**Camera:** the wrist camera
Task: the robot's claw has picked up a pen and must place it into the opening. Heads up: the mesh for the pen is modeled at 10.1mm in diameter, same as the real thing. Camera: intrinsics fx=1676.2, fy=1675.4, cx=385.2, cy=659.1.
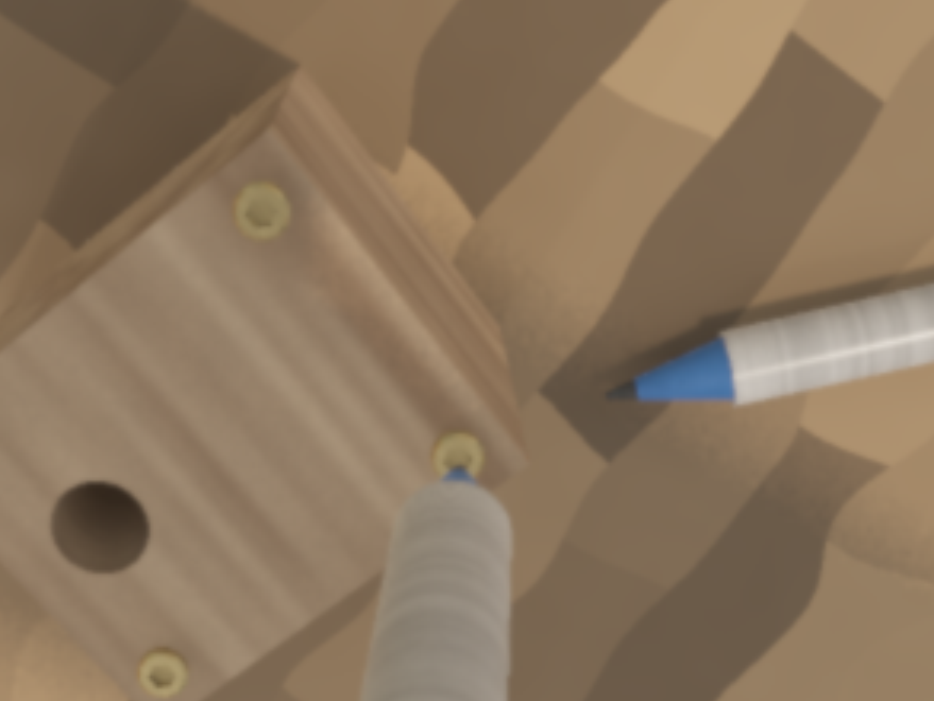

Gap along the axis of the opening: 18.7 mm
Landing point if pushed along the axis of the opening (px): (453, 410)
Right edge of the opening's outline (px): (149, 538)
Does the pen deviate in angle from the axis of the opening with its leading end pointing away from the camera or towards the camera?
Towards
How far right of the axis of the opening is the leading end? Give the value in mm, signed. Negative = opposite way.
34.2
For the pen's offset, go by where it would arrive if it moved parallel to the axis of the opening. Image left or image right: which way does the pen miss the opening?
Image right
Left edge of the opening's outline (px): (50, 517)
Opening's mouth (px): (100, 528)
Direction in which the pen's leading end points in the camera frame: [0.08, -0.44, 0.89]
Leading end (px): (459, 469)
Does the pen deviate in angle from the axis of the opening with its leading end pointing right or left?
Right
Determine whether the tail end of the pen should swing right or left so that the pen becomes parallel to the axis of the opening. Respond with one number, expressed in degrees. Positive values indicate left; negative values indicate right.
-4
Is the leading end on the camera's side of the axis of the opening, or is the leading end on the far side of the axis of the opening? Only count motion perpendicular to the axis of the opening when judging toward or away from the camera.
Camera's side
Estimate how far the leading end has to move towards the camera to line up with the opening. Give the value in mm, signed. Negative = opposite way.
-21.0
